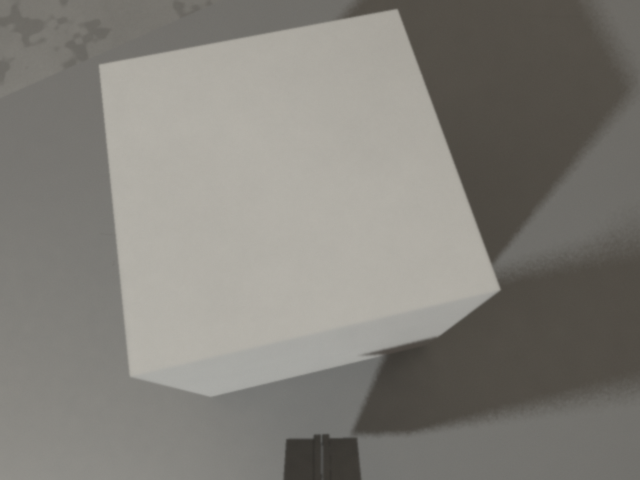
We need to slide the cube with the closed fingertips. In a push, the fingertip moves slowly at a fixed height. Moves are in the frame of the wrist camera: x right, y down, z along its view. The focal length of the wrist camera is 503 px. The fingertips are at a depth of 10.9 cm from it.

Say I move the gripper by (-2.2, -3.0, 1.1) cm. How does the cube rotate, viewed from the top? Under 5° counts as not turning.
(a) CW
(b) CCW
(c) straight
a
